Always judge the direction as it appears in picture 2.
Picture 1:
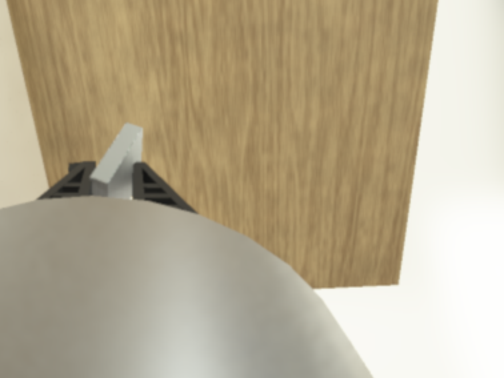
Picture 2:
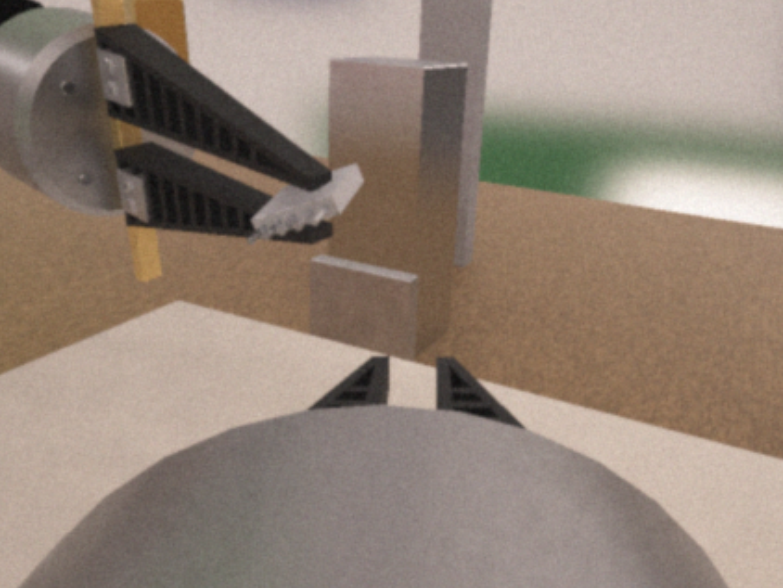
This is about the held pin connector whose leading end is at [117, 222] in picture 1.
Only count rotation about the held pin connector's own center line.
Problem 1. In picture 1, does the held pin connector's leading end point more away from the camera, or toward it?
Away
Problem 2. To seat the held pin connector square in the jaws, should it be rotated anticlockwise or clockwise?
Clockwise
